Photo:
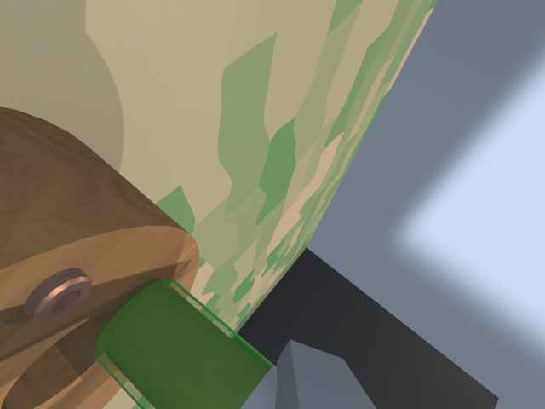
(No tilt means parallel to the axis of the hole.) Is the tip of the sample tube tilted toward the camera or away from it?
away
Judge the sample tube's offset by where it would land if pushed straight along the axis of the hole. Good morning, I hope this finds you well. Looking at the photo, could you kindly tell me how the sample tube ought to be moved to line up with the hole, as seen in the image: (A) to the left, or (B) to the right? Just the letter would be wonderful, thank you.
A
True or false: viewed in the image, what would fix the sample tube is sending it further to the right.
False
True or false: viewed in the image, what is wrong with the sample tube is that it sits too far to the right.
True
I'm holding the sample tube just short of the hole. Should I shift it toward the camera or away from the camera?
I should shift it toward the camera.
